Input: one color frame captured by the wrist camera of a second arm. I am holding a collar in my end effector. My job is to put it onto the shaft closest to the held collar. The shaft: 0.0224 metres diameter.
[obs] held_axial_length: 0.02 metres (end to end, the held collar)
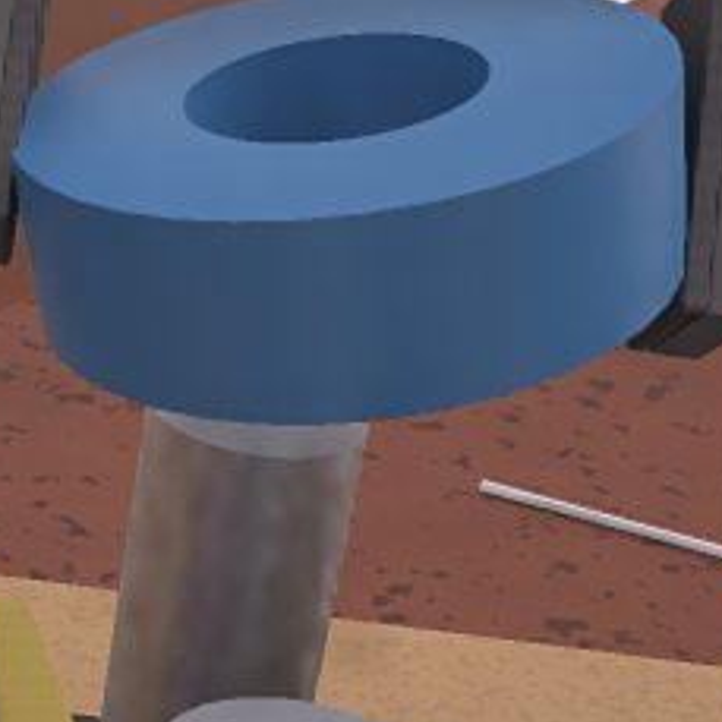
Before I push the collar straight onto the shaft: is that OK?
No. Swing the collar's tail end 15 degrees to the right and 7 degrees further from the camera, pivoting on its bottom. Move the collar 6.8 mm to the left and 3.5 mm nearer to the camera. Then guide it straight on.
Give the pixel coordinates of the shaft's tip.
[257, 410]
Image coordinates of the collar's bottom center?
[352, 272]
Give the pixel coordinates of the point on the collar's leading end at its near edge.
[340, 425]
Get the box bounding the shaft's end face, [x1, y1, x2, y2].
[149, 366, 368, 457]
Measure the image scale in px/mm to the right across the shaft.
9.9
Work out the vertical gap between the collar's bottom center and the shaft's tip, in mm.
15.0
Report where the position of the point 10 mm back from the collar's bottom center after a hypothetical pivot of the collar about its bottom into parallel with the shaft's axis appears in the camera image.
[370, 176]
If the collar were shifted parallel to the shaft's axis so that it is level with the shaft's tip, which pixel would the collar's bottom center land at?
[326, 409]
